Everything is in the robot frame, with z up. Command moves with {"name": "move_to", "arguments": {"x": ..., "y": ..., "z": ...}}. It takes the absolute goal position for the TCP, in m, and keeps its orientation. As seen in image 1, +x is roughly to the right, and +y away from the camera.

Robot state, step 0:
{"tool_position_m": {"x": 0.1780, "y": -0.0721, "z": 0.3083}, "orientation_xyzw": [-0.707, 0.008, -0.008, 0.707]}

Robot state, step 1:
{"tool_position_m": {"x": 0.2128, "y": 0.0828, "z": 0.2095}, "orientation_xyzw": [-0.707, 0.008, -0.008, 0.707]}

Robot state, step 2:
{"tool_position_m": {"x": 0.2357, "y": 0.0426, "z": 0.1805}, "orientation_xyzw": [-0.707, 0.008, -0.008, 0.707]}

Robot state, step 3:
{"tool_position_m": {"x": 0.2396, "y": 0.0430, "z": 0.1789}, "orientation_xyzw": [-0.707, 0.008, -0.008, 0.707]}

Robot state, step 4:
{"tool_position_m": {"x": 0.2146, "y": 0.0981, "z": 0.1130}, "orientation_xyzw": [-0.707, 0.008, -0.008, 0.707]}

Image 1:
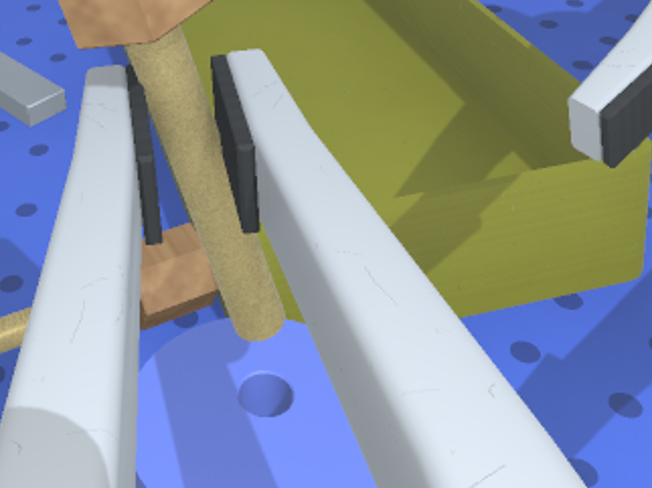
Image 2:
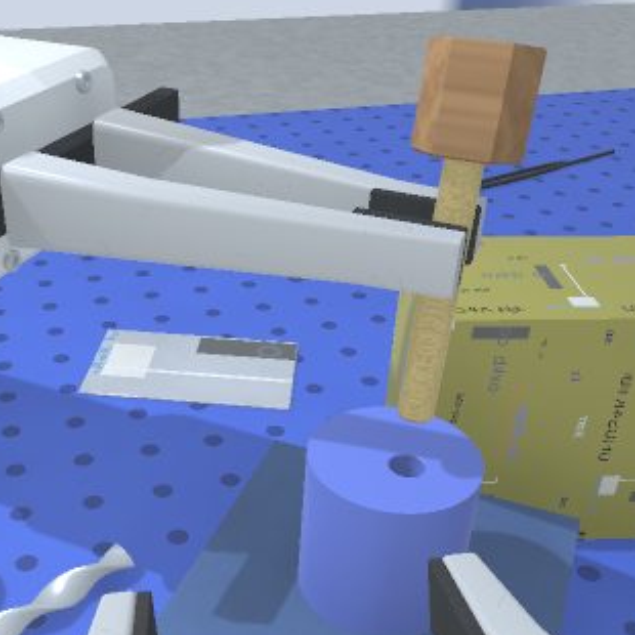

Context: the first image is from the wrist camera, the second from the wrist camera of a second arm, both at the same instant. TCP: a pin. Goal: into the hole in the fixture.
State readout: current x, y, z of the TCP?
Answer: {"x": 0.2146, "y": 0.0981, "z": 0.1130}
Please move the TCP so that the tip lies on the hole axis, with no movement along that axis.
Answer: {"name": "move_to", "arguments": {"x": 0.2146, "y": 0.0981, "z": 0.1130}}
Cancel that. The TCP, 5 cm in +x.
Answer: {"name": "move_to", "arguments": {"x": 0.2646, "y": 0.0981, "z": 0.1130}}
